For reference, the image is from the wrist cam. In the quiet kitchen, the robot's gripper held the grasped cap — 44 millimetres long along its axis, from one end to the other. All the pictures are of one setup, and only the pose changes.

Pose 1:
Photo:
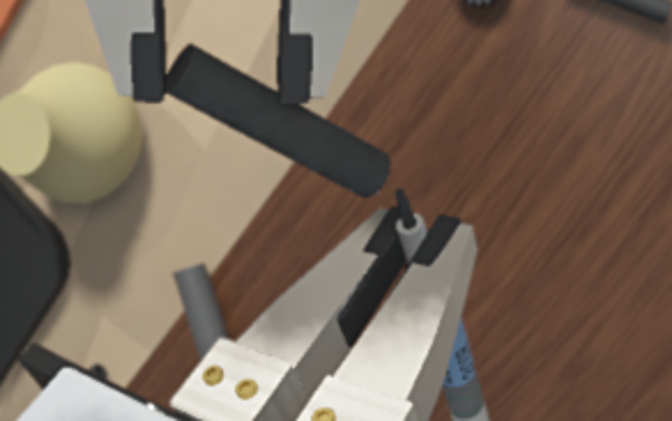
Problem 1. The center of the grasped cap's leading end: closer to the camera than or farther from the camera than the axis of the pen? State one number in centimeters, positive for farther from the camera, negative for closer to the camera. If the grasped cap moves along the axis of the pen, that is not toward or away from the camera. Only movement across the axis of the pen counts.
+0.03
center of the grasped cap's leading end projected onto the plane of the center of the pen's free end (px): (382, 196)
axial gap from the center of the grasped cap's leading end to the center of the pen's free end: 0.59 cm

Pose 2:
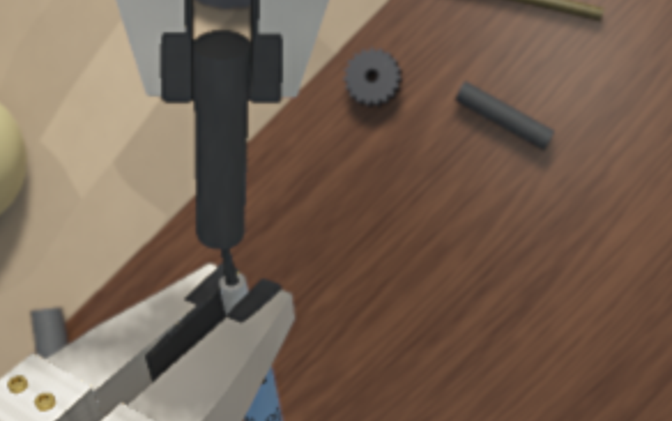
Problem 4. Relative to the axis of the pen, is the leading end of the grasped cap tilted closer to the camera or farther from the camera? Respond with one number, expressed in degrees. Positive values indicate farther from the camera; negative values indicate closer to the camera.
+7
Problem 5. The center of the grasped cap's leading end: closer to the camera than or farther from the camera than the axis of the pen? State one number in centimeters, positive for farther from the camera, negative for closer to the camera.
-0.13
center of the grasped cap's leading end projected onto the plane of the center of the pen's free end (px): (224, 252)
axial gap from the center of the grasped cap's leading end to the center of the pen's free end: 0.50 cm

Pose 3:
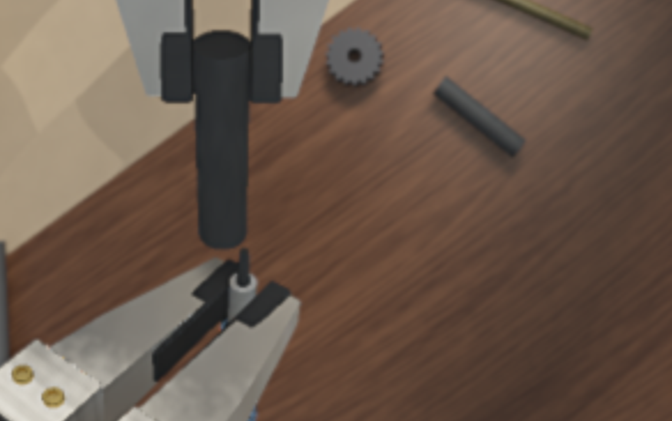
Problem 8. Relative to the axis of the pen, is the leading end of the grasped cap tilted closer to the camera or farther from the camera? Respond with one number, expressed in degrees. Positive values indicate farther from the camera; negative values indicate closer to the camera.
0
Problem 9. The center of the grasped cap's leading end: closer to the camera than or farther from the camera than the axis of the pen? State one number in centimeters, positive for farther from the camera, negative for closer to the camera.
+0.21
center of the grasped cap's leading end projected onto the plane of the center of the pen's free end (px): (222, 242)
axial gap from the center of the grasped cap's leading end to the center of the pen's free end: 0.25 cm

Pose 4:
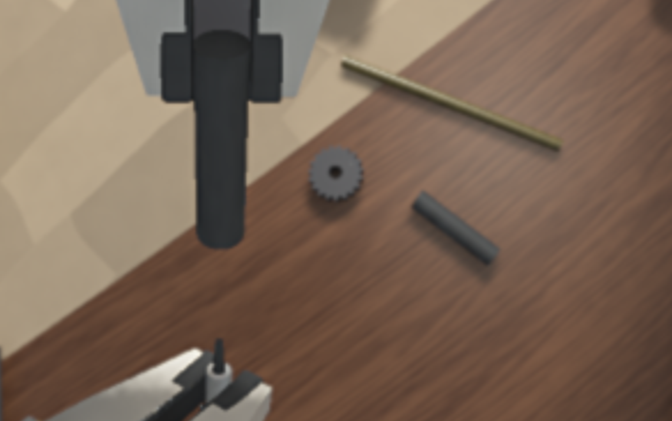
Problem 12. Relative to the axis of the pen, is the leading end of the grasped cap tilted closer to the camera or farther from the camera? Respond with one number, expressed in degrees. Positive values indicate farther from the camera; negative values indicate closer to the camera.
+9
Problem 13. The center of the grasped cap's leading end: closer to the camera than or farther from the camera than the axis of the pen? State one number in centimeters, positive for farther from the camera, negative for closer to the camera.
0.00
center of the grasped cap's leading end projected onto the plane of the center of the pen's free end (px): (219, 340)
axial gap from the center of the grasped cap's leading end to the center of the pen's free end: 2.95 cm

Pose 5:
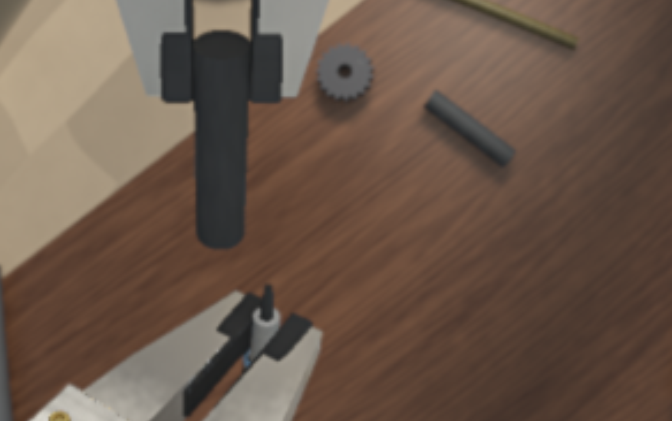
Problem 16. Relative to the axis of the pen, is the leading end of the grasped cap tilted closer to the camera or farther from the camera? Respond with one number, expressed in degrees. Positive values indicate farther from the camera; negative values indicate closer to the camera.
0
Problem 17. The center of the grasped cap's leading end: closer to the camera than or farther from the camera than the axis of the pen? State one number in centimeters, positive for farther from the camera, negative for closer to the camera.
+0.48
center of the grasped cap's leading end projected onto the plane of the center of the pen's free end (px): (220, 268)
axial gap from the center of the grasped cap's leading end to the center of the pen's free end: 1.02 cm

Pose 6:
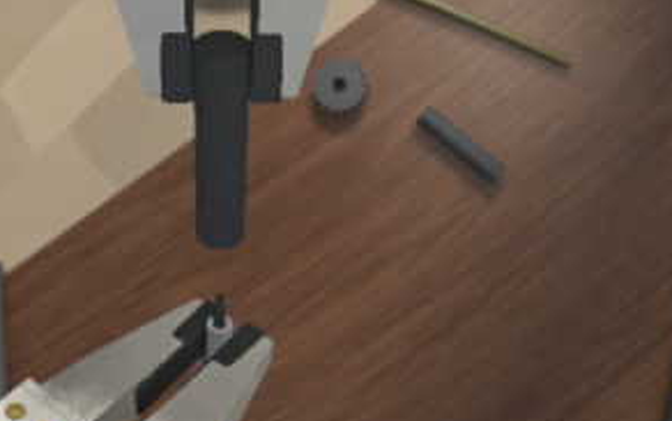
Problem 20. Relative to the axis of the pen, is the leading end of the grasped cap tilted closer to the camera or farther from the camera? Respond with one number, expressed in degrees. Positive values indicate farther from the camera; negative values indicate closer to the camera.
0
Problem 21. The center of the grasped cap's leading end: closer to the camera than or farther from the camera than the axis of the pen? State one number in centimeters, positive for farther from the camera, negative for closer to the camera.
0.00
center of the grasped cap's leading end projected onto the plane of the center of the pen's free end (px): (219, 296)
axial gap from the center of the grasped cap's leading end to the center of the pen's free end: 1.92 cm

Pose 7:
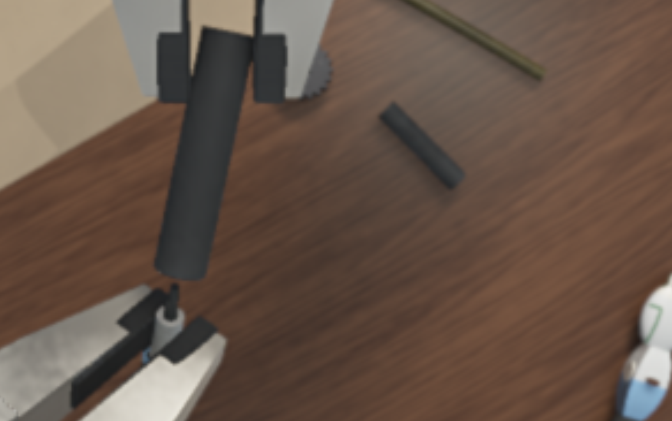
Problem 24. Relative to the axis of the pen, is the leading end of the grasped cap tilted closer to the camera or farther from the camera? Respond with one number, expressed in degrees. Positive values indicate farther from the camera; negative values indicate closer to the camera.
-31
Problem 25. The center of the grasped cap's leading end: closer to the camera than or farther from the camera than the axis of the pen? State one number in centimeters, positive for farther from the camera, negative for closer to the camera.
-0.54
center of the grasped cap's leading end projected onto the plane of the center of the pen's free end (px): (173, 307)
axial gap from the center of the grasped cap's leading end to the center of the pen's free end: 1.07 cm

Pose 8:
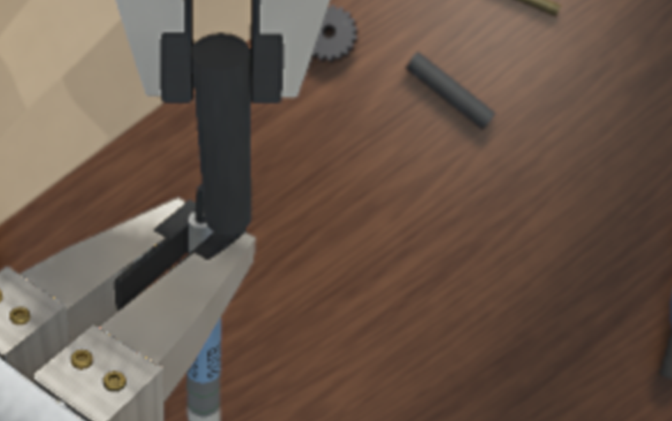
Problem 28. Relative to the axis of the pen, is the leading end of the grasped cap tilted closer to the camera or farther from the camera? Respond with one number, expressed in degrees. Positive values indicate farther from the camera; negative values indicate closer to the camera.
+8
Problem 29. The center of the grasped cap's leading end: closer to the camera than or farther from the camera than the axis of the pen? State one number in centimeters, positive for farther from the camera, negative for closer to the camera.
-1.08
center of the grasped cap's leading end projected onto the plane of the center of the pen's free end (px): (228, 221)
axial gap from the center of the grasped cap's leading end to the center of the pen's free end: 0.13 cm
